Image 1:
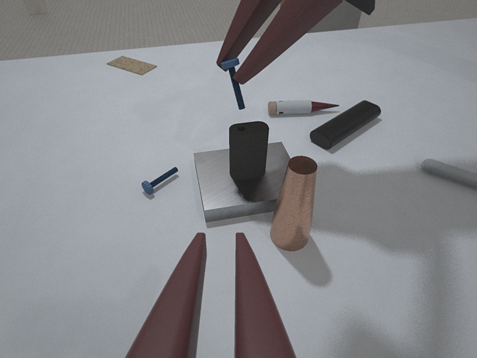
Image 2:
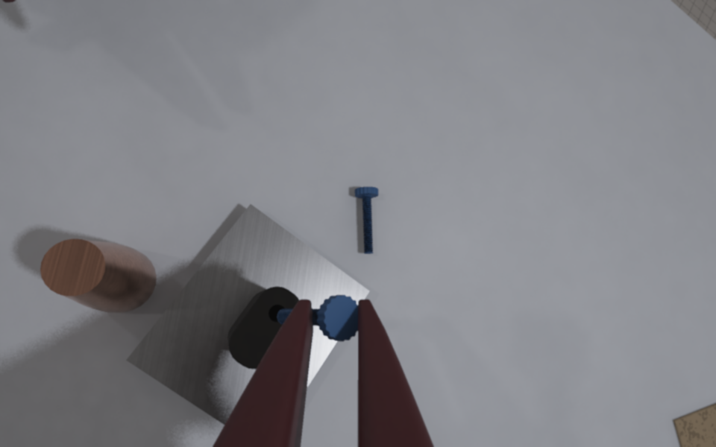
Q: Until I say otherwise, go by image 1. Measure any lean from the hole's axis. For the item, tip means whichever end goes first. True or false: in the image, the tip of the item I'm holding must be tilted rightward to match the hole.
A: False
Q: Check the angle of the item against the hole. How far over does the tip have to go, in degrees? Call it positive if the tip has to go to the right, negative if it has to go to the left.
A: -16°
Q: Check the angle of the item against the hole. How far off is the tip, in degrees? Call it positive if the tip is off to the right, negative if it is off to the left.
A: +16°
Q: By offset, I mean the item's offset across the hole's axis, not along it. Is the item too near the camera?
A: No
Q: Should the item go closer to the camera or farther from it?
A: Closer
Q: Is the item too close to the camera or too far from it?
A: Too far
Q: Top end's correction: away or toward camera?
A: toward
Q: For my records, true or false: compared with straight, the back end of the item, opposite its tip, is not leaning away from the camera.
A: False
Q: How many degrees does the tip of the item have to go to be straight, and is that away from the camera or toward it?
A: 14°, away from the camera
